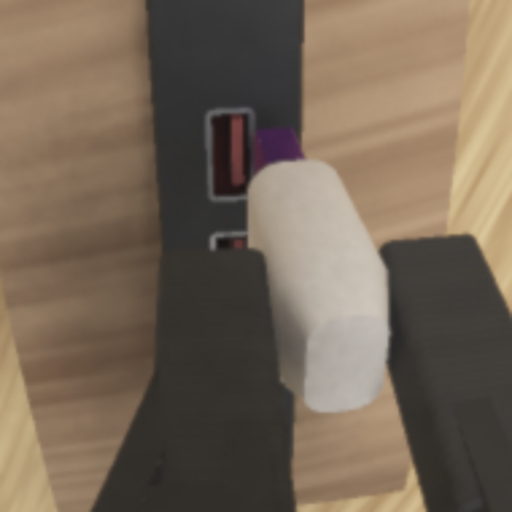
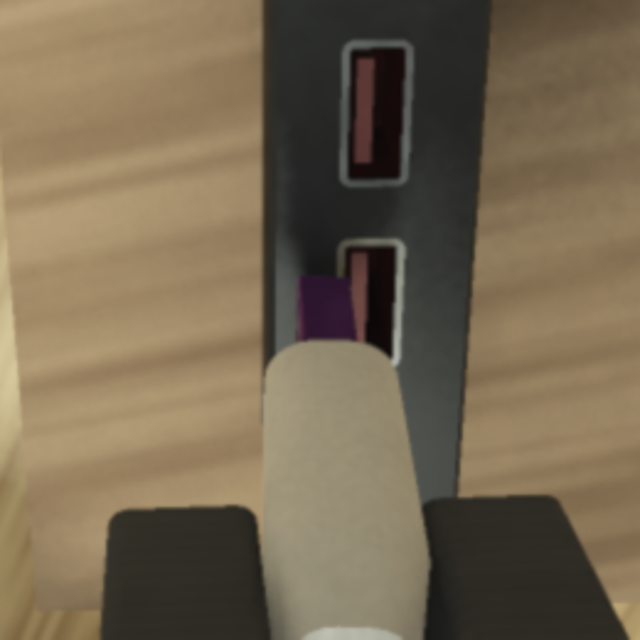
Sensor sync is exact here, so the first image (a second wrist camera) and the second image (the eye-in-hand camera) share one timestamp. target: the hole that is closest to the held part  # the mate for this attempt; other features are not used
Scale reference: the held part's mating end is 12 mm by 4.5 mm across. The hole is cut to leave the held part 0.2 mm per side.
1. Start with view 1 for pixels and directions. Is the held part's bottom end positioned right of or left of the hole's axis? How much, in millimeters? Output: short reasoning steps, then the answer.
Tip at [273, 171], hole at [230, 156]
Gap along the axis ≈ 4.4 mm
Pushed straight in, it lands at [268, 152]
Its miss has a component of 37.5 px right
Scale that way ≈ 7.94 px/mm
Offset = 37.5 / 7.94 = 4.7 mm
=> Right, 4.7 mm
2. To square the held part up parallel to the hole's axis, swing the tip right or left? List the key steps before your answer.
Tip at [273, 171]
30 mm back along its center line: [331, 326]
If it were straight, that would be at [315, 336]
The difference has a component of 16.9 px right
At about 11.05 px/mm, that's 16.9 / 11.05 = 1.5 mm
Its tail end leans asin(1.5 / 30) = 3° that way, so its tip points left
=> Right
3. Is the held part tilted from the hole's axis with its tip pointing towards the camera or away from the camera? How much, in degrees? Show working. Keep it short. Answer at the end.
Tip at [273, 171]
30 mm back along its center line: [331, 326]
If it were straight, that would be at [315, 336]
The difference has a component of 6.4 px towards the camera
At about 7.63 px/mm, that's 6.4 / 7.63 = 0.8 mm
Its tail end leans asin(0.8 / 30) = 2° that way, so its tip points away from the camera
=> Away, 2°
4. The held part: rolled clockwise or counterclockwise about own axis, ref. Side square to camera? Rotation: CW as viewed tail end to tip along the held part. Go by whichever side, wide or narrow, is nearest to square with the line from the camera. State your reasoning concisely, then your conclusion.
Across its tip, its midline runs from [254, 172] to [291, 169]
Square to the camera, that would run from [255, 177] to [290, 164]
So it's rolled about 18° clockwise
=> Clockwise
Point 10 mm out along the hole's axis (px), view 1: [238, 199]
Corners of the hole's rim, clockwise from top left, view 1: [210, 114], [249, 112], [250, 195], [213, 197]
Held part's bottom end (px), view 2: [321, 333]
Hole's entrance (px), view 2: [369, 304]
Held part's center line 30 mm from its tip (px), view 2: [343, 620]
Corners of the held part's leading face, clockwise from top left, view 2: [297, 274], [350, 275], [344, 391], [294, 389]
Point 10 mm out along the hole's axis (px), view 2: [385, 369]
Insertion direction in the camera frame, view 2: [-0.01, -0.32, 0.95]
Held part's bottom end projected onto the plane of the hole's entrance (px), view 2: [317, 306]
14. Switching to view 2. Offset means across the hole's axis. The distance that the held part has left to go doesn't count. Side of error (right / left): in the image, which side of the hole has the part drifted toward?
Left
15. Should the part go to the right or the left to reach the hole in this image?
The right
